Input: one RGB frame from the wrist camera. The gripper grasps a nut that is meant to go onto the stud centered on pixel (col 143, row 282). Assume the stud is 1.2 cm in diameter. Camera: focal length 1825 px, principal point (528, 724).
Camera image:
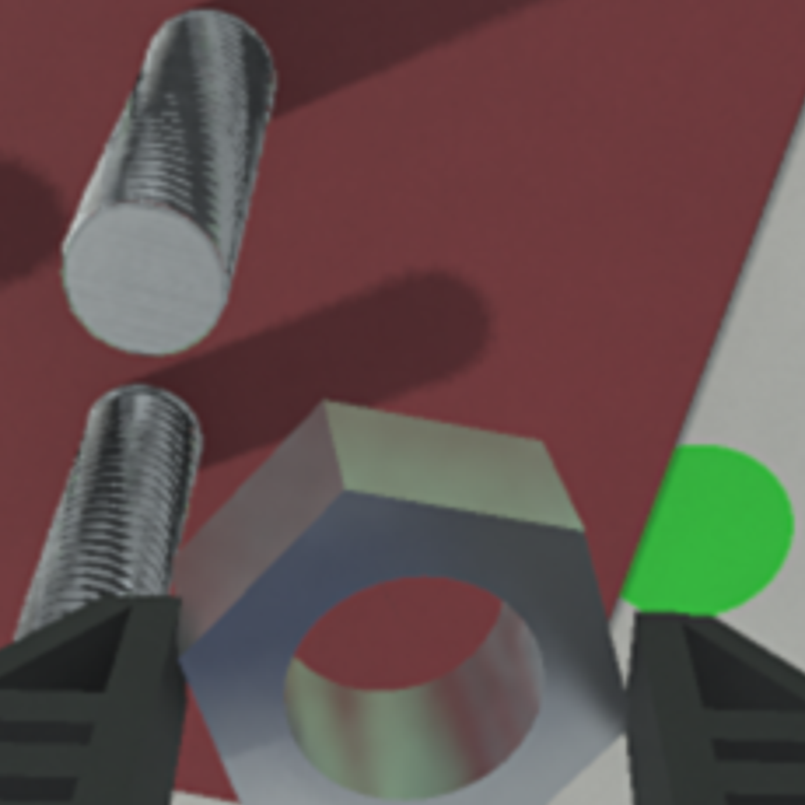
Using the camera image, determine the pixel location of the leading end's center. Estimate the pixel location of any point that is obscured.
(388, 589)

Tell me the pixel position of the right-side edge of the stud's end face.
(224, 300)

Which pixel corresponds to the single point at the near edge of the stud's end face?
(154, 206)

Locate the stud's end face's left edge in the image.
(61, 264)

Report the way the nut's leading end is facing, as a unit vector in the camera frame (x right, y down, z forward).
[-0.19, -0.54, 0.82]

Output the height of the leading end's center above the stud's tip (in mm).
43.7

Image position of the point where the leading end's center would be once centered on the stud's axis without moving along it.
(32, 621)

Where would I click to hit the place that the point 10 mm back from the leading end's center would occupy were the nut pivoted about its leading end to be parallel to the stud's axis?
(383, 703)

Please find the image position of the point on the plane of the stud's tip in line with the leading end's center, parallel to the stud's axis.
(403, 258)

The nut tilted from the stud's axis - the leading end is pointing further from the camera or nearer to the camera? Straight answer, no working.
further

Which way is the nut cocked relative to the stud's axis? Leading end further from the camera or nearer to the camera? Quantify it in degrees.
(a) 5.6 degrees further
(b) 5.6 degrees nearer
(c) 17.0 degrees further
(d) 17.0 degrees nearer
a

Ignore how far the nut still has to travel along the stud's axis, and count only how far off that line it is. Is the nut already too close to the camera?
Yes

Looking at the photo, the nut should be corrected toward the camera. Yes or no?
No

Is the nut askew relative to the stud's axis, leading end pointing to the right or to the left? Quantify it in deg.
7.5 degrees left

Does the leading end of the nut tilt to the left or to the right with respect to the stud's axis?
left
